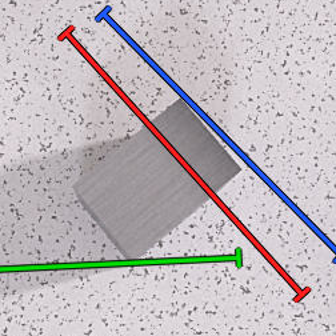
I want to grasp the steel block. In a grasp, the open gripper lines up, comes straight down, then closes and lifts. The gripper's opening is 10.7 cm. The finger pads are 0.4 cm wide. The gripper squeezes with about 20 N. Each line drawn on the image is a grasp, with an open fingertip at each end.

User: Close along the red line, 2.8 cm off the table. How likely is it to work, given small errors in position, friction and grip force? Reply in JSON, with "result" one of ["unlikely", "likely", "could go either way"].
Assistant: {"result": "likely"}
